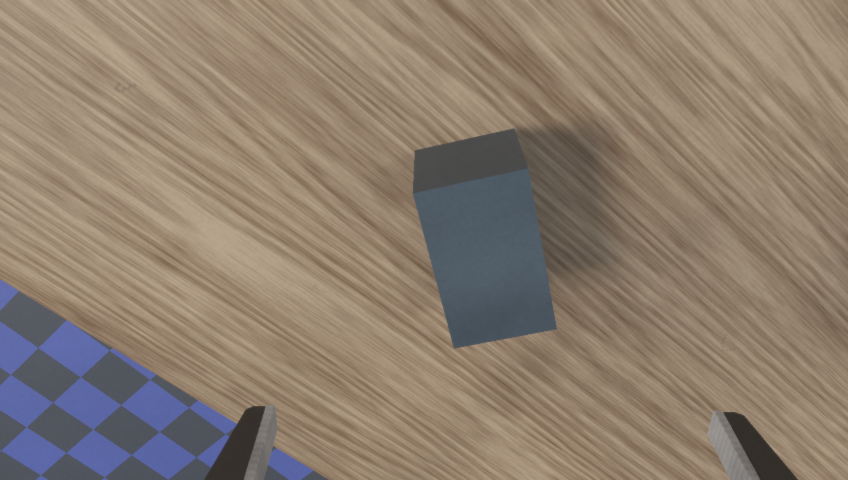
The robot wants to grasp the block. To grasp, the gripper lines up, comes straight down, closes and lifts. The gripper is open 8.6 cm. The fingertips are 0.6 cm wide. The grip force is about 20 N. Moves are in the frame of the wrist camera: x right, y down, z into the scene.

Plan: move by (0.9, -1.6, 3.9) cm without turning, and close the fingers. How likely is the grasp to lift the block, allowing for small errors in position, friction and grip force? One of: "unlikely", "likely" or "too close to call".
unlikely

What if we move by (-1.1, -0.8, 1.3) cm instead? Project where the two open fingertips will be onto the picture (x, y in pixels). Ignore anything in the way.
(240, 365) and (634, 370)

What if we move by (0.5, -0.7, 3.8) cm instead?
(327, 352) and (666, 356)

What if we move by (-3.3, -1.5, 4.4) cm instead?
(186, 315) and (514, 319)

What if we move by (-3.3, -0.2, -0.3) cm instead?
(105, 407) and (546, 412)

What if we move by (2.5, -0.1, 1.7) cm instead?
(406, 391) and (790, 396)
